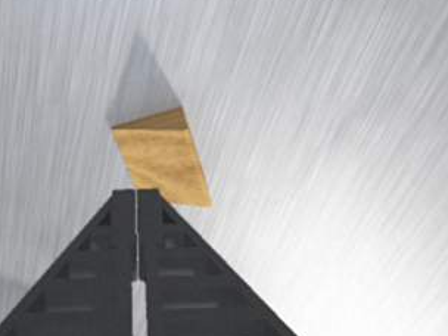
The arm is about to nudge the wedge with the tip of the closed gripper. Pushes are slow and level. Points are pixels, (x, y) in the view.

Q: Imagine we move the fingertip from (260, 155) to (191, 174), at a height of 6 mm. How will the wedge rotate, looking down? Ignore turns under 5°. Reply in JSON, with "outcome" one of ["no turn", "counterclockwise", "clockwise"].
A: {"outcome": "clockwise"}
